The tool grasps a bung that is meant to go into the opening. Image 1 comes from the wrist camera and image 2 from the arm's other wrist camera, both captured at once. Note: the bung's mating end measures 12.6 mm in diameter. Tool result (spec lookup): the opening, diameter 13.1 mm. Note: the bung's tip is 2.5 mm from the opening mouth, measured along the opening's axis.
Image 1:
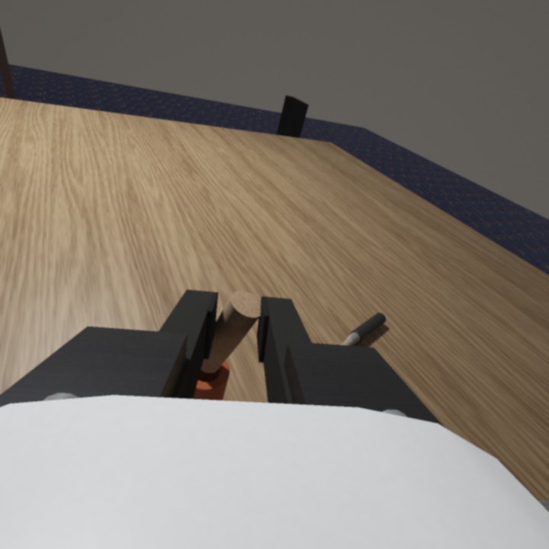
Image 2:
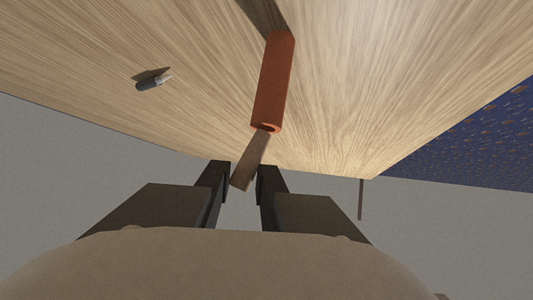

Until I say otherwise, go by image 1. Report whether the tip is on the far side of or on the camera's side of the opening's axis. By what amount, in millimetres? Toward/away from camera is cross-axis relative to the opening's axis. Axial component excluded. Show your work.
Image 1: tip at [208, 362], opening at [206, 368]
Image 2: tip at [264, 132], opening at [265, 128]
Let g be the gap along the axis, d the offset away from image 1's camera, and s the offset to the right in image 1
s ≈ 0.1 mm
In image 1 it looks 2.8 mm out along the axis: 0.58 g + 0.81 d = 2.8
In image 2 it looks 2.9 mm out along the axis: 0.95 g + 0.31 d - 0.03 s = 2.9
Solving: g = 2.5 mm, d = 1.7 mm
=> Far side, 1.7 mm
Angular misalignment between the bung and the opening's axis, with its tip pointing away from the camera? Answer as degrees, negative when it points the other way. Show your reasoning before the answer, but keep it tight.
Tip at [208, 362]
30 mm back along its center line: [237, 318]
If it were straight, that would be at [217, 313]
The difference has a component of 1.0 px away from the camera
At about 1.87 px/mm, that's 1.0 / 1.87 = 0.5 mm
Its back end leans asin(0.5 / 30) = 1° that way, so its tip points towards the camera
=> -1
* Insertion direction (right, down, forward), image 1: [-0.24, 0.78, 0.58]
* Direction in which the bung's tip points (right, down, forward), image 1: [-0.49, 0.71, 0.51]
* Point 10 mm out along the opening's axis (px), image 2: [262, 143]
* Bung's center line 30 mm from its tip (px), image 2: [243, 175]
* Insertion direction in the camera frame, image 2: [0.17, -0.96, 0.21]
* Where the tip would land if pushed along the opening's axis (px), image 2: [264, 129]
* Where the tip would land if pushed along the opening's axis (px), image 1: [207, 365]
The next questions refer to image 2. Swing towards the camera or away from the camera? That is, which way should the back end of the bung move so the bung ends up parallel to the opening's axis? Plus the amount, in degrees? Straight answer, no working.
0°
